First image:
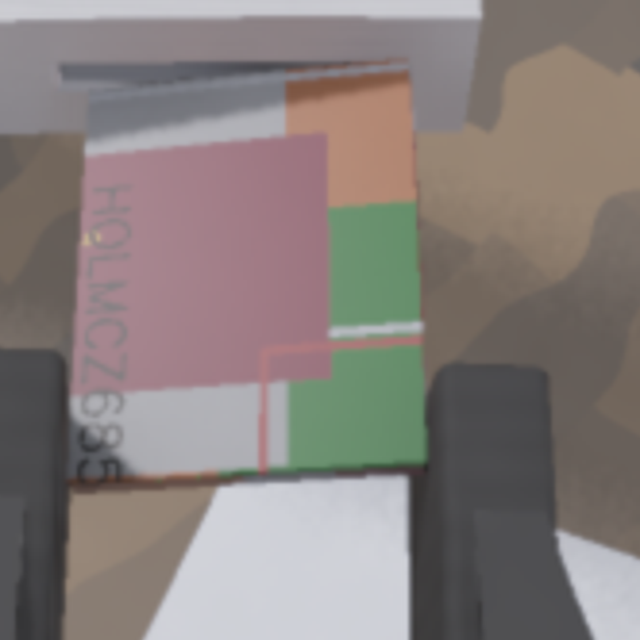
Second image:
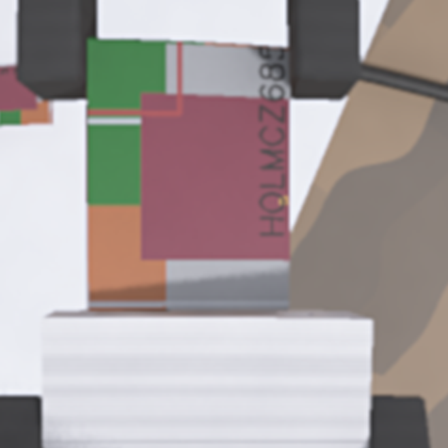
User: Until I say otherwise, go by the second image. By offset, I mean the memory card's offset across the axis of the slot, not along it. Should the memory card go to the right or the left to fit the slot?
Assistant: It should go to the right.
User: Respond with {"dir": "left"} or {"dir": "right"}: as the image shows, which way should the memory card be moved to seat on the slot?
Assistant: {"dir": "right"}
